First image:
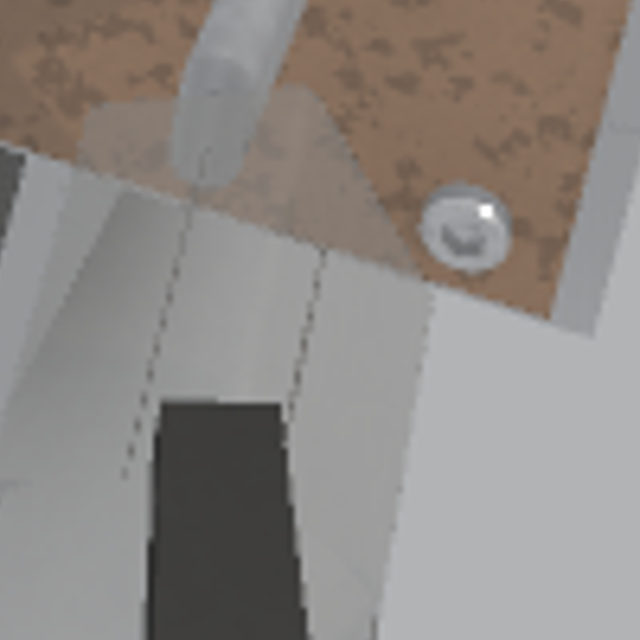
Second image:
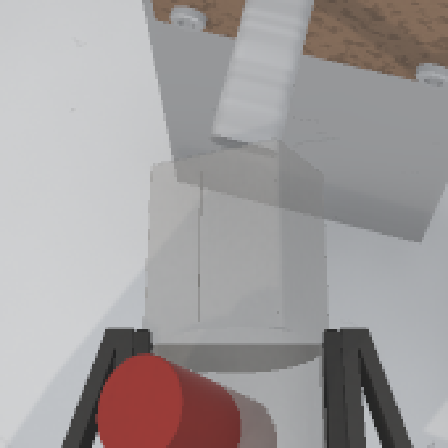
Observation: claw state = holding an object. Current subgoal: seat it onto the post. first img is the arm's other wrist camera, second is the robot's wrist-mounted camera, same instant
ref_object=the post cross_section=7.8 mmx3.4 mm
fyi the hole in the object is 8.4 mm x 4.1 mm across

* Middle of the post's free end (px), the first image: (210, 122)
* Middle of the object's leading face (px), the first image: (265, 200)
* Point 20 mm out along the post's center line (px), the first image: (76, 443)
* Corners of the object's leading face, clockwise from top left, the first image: (85, 100), (314, 80), (440, 298), (219, 310)
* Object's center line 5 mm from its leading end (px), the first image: (242, 299)
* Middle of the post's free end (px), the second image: (243, 146)
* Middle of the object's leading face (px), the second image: (237, 168)
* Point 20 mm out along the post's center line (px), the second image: (196, 337)
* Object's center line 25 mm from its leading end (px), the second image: (237, 430)
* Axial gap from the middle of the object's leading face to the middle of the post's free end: 3.5 mm
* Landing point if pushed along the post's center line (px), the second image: (245, 136)
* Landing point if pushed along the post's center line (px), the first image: (284, 149)

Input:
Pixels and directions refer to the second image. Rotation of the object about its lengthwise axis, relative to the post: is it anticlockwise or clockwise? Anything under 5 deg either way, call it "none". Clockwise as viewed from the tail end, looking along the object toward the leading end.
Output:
Anticlockwise

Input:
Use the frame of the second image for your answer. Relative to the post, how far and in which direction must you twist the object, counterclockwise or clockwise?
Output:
Twist it 28° clockwise.

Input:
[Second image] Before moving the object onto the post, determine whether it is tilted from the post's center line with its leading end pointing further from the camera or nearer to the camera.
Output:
Further

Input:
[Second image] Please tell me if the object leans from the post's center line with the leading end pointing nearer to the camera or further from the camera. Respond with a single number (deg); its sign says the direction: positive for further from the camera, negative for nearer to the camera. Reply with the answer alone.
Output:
+7

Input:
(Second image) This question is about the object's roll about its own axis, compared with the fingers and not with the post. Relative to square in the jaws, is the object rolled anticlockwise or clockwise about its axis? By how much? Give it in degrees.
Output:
Anticlockwise, 28 deg

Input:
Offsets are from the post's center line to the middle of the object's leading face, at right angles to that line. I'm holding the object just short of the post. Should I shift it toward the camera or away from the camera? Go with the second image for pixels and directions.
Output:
I should shift it away from the camera.

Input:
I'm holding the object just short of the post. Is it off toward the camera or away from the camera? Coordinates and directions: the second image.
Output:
It's off toward the camera.

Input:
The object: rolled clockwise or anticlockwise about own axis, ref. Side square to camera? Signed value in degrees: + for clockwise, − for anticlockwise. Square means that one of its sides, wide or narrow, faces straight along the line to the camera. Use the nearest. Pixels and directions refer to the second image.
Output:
-28

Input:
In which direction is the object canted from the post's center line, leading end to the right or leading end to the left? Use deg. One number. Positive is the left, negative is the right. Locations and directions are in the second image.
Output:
+14

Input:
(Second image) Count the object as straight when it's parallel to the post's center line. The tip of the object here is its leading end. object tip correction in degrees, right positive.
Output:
14

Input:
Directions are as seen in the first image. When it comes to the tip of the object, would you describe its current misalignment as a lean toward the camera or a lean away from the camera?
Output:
Toward

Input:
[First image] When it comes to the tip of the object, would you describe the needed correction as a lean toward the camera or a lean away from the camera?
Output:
Away

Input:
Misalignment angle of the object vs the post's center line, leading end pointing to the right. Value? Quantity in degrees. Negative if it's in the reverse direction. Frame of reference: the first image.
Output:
-7

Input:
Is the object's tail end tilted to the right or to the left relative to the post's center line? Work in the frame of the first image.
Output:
Right
